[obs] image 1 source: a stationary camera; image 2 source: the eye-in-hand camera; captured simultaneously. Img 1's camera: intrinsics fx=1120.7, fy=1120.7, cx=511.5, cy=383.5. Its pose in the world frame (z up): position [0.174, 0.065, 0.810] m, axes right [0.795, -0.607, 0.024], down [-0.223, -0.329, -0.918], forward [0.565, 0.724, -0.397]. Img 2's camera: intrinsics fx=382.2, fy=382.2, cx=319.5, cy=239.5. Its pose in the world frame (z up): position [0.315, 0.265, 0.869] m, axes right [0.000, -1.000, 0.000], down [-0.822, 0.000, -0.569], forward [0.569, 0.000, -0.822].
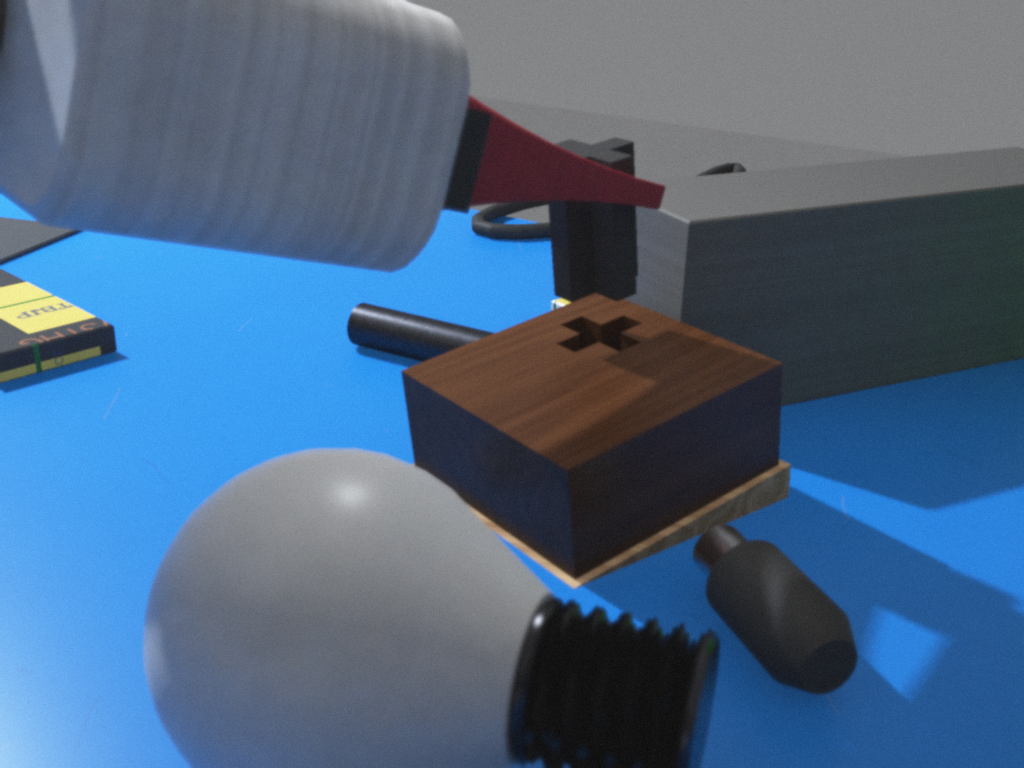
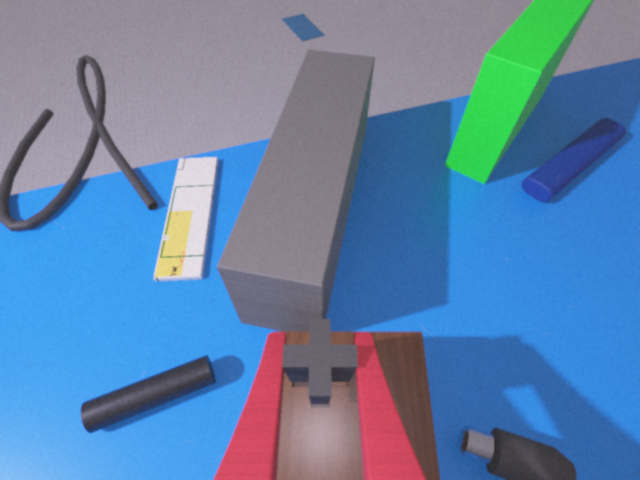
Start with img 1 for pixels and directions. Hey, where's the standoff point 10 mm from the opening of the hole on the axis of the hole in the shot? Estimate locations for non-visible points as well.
(598, 297)

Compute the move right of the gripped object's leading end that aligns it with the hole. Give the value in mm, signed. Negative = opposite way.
0.2

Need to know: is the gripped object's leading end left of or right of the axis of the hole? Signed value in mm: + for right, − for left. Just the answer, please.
-0.2

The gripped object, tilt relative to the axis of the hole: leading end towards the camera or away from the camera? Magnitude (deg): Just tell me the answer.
0°

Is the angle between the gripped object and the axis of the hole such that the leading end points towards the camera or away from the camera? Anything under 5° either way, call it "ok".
ok

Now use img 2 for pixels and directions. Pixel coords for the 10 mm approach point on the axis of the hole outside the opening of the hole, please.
(320, 373)

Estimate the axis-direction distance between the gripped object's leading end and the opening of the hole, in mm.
13.4 mm

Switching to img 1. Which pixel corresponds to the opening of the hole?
(599, 333)

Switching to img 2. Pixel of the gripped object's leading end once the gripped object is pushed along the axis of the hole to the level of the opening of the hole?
(319, 377)

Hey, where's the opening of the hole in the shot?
(320, 377)

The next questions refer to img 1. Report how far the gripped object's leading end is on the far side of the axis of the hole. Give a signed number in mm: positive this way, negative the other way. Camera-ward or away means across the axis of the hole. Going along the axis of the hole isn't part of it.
0.1

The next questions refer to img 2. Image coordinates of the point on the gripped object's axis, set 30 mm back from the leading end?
(320, 358)

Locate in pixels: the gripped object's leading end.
(319, 372)

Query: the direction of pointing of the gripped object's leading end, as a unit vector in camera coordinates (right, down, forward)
[0.00, 0.45, 0.89]

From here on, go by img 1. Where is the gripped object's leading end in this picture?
(596, 285)

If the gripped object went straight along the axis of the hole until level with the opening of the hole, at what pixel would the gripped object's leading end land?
(599, 333)

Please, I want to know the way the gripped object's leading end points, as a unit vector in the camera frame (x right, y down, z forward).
[0.08, 0.88, 0.47]

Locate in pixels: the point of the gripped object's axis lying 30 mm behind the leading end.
(591, 170)
